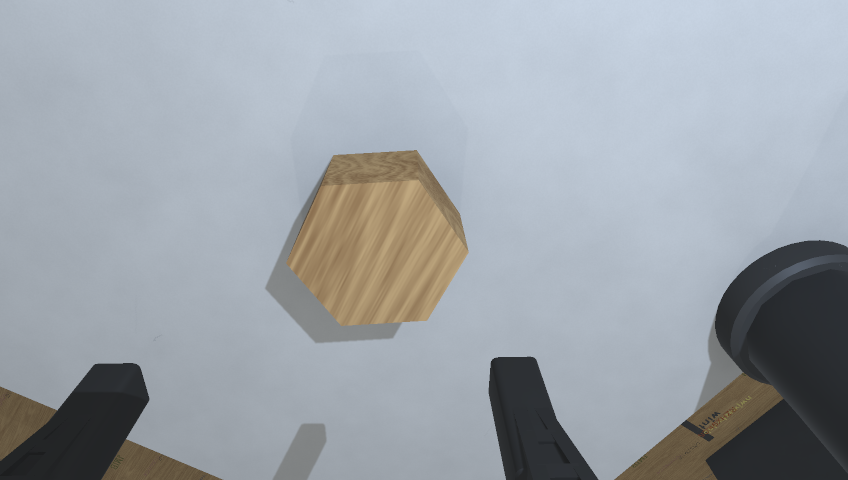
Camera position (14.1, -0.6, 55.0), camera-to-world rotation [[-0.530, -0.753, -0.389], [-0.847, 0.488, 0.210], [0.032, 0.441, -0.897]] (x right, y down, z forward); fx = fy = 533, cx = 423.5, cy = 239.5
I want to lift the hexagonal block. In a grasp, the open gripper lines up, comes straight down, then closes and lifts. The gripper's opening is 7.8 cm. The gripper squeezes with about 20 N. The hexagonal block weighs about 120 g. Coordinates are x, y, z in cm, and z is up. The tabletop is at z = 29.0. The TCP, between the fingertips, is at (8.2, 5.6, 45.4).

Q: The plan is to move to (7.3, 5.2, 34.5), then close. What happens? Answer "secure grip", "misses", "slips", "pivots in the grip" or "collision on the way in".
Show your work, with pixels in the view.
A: Open fingertips: (282, 213) and (469, 212)
Their height above the table: 5.5 cm
Way in: clear.
Between the pads: nothing. They close 1.1 cm short of it.
Answer: misses
